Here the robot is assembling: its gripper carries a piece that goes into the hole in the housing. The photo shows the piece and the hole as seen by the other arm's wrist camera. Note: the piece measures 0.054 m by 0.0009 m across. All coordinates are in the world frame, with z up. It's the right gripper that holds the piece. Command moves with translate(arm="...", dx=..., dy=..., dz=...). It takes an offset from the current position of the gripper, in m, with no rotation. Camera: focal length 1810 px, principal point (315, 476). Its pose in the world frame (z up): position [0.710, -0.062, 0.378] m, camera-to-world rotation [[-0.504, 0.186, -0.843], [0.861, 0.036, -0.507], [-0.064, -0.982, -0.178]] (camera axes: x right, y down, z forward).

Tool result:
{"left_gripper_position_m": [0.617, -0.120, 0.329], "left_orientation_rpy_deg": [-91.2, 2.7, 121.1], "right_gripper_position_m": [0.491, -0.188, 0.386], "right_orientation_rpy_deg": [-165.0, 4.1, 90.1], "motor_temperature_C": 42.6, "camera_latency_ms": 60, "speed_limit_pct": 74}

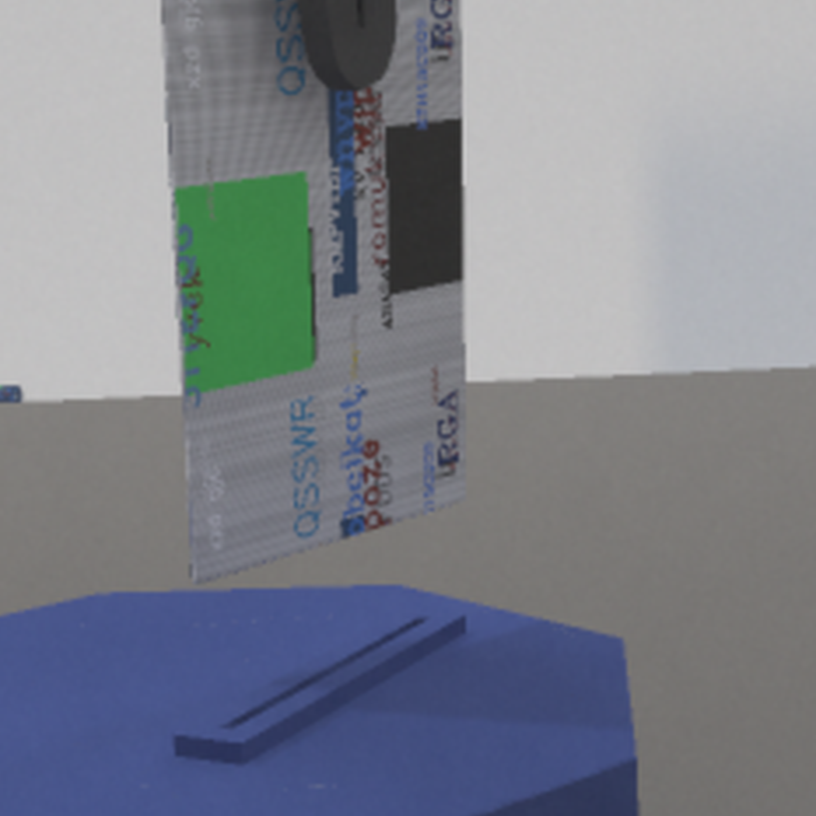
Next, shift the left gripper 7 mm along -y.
translate(arm="left", dx=0.000, dy=-0.007, dz=0.000)

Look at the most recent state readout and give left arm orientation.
[-91.2, 2.7, 121.1]
